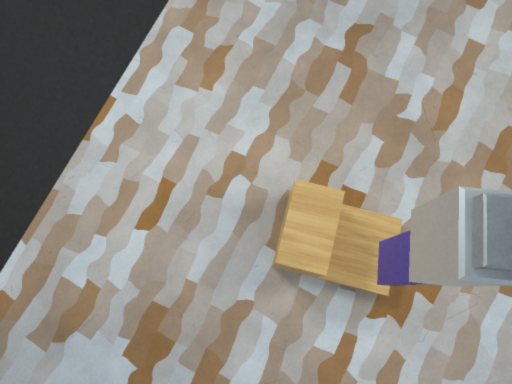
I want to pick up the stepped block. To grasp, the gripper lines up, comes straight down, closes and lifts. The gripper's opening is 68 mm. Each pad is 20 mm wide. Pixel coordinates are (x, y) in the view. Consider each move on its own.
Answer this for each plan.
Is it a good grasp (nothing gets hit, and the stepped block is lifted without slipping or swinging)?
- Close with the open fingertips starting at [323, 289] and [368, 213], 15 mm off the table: No.
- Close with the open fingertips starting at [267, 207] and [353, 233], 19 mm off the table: Yes.
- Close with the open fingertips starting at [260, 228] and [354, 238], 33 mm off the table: Yes.
